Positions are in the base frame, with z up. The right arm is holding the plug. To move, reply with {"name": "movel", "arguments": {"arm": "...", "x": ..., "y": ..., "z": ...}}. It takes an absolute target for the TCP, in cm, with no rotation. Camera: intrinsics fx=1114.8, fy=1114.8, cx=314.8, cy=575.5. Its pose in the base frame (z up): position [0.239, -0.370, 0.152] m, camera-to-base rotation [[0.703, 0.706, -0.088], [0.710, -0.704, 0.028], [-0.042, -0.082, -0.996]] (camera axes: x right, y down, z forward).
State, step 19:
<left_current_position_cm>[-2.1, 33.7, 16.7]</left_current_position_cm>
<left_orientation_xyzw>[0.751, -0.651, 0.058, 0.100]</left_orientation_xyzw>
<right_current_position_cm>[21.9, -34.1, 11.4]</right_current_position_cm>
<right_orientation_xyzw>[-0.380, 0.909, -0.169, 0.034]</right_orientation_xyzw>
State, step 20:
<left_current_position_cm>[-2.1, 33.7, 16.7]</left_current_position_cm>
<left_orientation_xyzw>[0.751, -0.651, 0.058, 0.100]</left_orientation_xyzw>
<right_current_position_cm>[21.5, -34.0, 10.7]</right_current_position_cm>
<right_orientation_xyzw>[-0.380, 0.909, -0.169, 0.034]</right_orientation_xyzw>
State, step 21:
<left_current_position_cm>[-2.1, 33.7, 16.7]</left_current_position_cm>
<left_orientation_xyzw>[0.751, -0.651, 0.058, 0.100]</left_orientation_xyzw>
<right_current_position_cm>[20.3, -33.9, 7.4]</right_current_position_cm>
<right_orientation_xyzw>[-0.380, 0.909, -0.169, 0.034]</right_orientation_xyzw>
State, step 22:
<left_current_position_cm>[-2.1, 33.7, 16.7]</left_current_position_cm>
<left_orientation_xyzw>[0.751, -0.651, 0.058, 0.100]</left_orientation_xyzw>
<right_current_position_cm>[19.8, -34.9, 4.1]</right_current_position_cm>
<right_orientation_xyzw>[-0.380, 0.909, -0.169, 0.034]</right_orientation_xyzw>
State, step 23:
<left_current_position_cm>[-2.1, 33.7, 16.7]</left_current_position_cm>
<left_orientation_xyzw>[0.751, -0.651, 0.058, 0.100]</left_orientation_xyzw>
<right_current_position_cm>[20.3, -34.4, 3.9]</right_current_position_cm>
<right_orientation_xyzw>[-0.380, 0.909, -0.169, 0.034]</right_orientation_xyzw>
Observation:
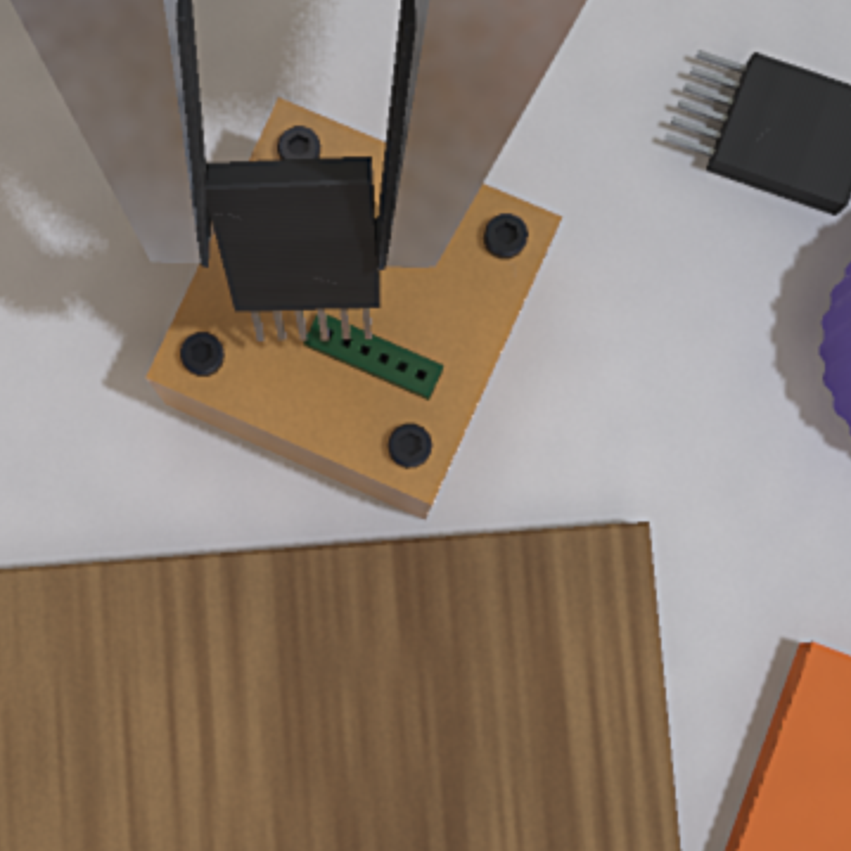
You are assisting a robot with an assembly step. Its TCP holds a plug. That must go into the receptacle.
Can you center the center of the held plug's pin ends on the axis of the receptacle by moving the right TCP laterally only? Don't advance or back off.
{"name": "movel", "arguments": {"arm": "right", "x": 20.8, "y": -33.9, "z": 3.9}}
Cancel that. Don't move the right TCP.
{"name": "movel", "arguments": {"arm": "right", "x": 20.3, "y": -34.4, "z": 3.9}}
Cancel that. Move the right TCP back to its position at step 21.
{"name": "movel", "arguments": {"arm": "right", "x": 20.3, "y": -33.9, "z": 7.4}}
